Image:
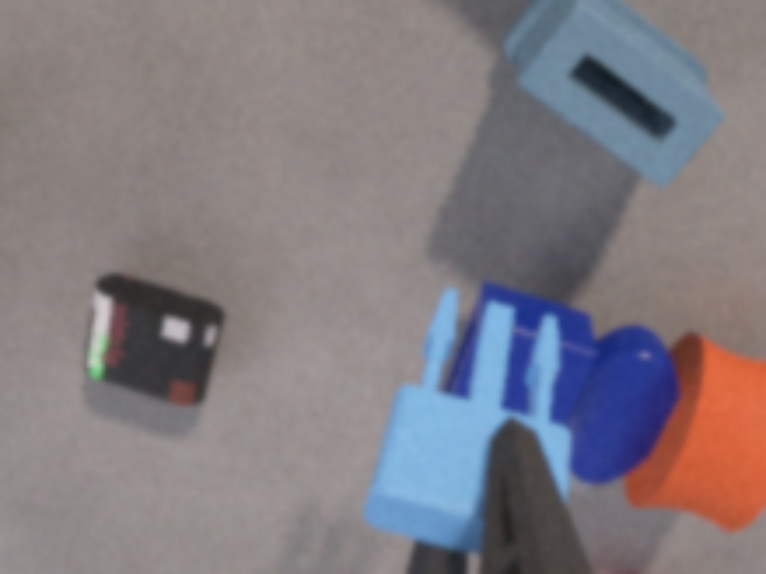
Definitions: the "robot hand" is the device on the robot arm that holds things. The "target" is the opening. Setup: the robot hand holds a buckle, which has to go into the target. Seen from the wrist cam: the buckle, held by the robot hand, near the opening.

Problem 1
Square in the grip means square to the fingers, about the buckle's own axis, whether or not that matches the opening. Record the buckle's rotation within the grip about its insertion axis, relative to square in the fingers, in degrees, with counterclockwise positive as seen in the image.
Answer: +20.9°

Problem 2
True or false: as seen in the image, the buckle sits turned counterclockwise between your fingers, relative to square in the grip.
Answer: True

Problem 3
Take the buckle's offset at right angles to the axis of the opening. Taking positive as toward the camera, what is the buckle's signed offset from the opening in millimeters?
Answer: -21 mm

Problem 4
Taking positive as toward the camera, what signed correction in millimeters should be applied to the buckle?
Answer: +21 mm

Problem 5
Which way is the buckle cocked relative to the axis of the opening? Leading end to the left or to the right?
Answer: Right

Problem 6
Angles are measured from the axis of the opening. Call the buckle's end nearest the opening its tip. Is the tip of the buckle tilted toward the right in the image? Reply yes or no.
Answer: yes

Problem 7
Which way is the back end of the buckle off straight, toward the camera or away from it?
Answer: Away from the camera, by 5.8°.

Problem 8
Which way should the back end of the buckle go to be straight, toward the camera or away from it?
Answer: Toward the camera, by 5.8°.

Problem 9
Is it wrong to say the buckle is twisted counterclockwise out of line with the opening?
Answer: No

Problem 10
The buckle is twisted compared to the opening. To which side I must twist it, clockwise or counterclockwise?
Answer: Clockwise

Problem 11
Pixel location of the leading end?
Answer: [497, 315]

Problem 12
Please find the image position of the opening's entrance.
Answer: [623, 99]

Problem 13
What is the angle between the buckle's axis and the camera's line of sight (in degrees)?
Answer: 34.9

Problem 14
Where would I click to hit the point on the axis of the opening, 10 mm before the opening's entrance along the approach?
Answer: [631, 117]

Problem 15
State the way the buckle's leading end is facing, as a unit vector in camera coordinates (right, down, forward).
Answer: [0.12, -0.57, 0.81]

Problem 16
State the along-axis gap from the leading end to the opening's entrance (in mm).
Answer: 26

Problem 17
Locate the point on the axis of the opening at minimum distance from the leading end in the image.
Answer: [645, 151]

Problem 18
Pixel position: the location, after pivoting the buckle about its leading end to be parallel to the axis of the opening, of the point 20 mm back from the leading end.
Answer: [497, 389]

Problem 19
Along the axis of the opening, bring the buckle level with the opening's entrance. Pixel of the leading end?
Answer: [497, 243]
